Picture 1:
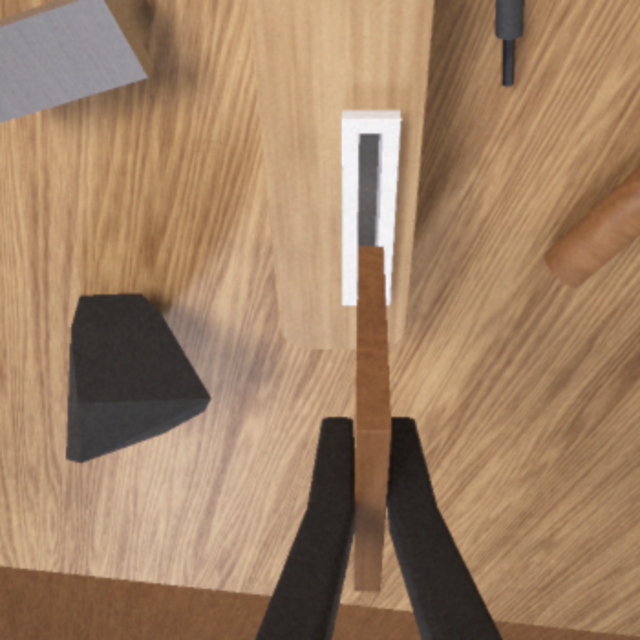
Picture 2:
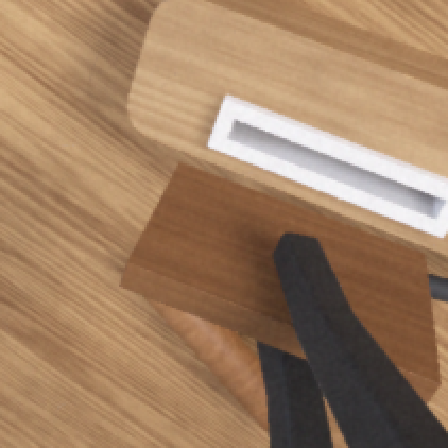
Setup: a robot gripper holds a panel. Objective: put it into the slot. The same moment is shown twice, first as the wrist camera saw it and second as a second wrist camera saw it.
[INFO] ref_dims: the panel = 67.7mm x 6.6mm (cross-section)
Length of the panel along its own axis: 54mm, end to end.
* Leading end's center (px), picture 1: (368, 337)
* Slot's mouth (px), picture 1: (368, 223)
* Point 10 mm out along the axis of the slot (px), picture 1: (369, 244)
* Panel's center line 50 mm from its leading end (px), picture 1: (369, 507)
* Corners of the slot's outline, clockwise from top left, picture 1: (359, 134), (383, 134), (376, 297), (356, 297)
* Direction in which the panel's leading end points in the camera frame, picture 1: [0.02, -0.62, 0.79]
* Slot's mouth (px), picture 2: (333, 169)
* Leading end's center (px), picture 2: (296, 217)
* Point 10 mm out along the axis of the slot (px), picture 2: (330, 182)
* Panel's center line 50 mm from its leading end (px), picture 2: (277, 324)
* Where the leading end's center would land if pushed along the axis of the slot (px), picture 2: (311, 157)
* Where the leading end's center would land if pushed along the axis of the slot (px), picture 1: (365, 241)

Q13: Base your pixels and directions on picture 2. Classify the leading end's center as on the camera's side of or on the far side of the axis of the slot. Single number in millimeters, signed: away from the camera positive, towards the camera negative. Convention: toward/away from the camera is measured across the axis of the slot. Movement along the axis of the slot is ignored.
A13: -2.4

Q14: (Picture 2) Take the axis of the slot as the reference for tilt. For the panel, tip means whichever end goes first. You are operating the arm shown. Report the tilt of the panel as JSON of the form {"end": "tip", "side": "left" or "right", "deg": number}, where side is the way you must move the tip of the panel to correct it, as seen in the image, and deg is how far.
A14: {"end": "tip", "side": "right", "deg": 2}

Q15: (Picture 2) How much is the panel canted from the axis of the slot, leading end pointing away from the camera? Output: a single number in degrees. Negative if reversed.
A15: 1

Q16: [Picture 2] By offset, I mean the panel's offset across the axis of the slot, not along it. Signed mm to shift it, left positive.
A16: -7.1 mm

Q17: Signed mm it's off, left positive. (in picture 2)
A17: 7.1 mm

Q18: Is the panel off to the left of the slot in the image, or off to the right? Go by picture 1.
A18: It's off to the left.

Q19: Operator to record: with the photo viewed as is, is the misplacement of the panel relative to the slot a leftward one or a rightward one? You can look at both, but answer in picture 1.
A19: Leftward
